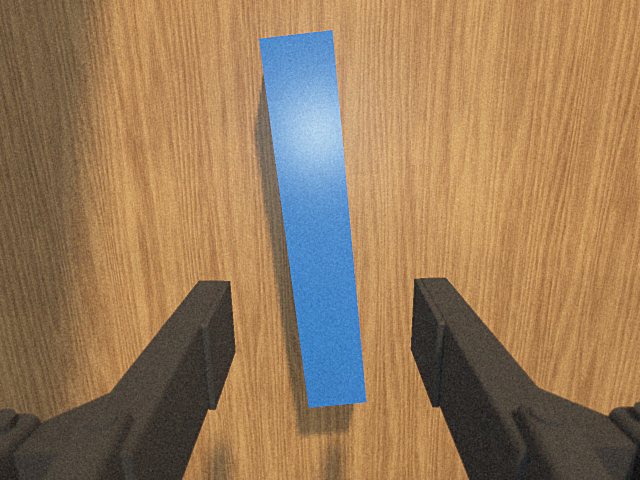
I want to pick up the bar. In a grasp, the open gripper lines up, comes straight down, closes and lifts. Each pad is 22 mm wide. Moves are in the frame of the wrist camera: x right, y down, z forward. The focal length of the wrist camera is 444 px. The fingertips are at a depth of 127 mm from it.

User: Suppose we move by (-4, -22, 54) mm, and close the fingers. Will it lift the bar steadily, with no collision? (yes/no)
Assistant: no
